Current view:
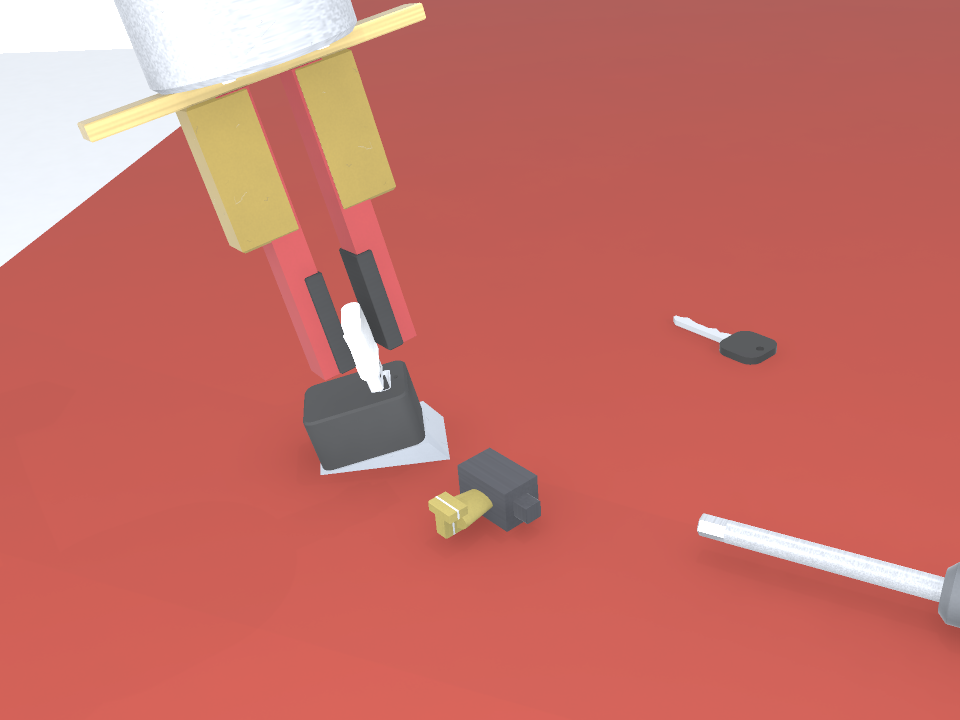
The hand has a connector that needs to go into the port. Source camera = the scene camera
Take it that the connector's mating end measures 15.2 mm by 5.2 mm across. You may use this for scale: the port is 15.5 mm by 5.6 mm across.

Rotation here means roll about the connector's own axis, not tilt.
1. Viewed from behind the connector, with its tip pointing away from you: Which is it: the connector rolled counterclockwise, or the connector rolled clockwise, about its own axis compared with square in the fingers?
clockwise

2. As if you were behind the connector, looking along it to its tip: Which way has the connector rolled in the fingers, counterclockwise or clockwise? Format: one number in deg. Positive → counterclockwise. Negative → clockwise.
-26.8
